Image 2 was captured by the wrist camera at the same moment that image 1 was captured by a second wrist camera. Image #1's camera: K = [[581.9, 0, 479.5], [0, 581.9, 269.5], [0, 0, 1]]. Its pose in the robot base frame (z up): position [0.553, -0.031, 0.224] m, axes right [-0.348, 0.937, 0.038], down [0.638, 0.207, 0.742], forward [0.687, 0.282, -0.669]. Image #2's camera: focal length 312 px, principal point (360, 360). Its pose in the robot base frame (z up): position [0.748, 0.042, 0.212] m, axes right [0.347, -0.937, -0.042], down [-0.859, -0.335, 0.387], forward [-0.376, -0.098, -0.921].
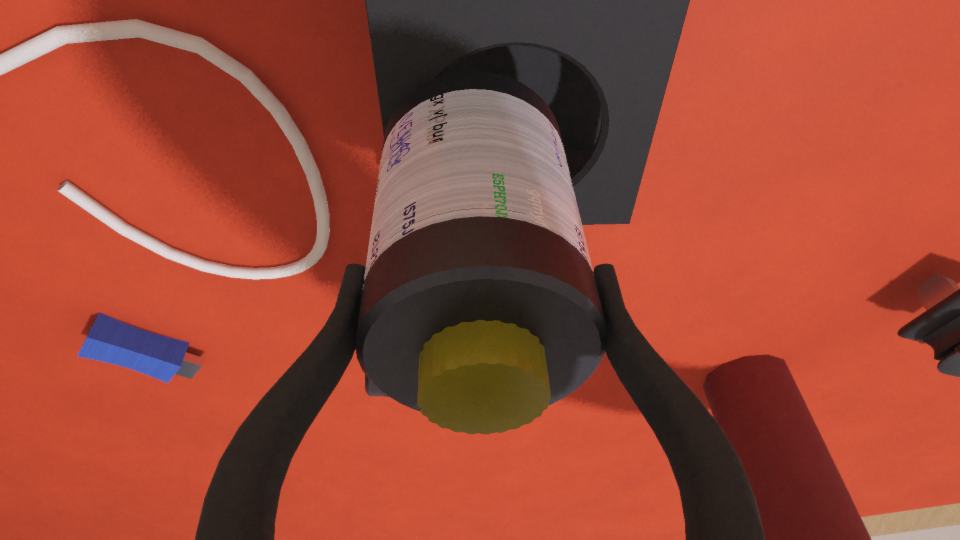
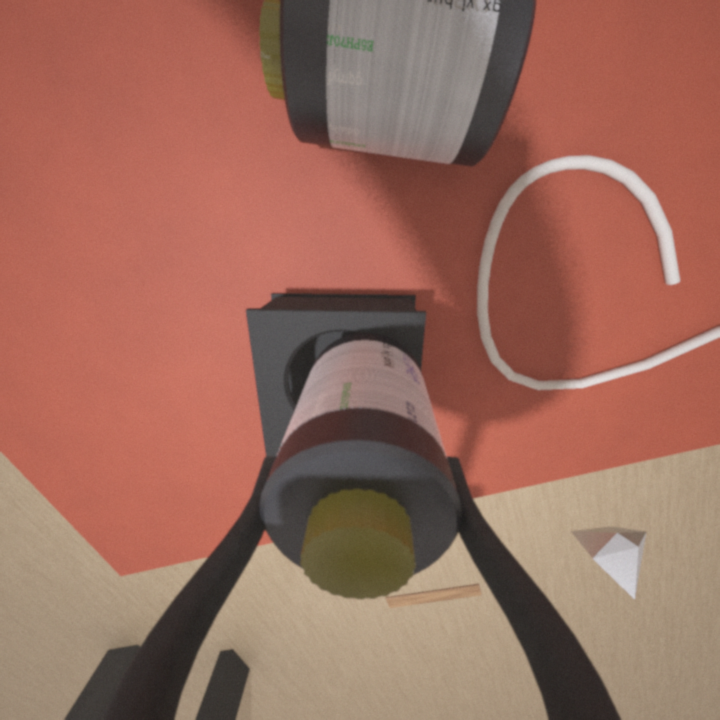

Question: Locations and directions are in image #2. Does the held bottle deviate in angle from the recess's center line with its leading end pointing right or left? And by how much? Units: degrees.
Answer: 0°
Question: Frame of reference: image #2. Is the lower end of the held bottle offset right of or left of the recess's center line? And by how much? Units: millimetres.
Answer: 13.3 mm right
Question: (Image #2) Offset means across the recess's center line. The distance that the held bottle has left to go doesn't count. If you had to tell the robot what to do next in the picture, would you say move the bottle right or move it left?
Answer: I'd say move it left.
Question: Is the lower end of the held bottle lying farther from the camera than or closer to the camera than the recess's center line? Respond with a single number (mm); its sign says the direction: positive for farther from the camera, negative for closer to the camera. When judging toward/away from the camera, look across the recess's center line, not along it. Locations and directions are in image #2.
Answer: -5.5
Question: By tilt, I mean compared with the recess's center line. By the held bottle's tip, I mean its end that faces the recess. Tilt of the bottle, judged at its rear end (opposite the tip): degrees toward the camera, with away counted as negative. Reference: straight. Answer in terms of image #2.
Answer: -2°
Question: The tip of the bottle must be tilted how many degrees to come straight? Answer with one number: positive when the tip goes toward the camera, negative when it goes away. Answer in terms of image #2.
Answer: -2°
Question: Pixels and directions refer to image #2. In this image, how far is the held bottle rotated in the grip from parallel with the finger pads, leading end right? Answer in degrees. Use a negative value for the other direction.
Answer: +2
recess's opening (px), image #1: (510, 136)
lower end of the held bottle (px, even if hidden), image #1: (472, 150)
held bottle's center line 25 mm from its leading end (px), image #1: (474, 194)
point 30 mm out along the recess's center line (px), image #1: (517, 190)
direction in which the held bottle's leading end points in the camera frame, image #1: [-0.04, -0.72, 0.69]
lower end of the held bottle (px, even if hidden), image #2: (365, 383)
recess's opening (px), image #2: (342, 386)
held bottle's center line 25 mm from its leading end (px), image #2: (364, 407)
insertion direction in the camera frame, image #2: [0.04, -0.39, 0.92]
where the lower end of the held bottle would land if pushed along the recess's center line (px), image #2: (366, 381)
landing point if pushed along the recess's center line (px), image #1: (472, 145)
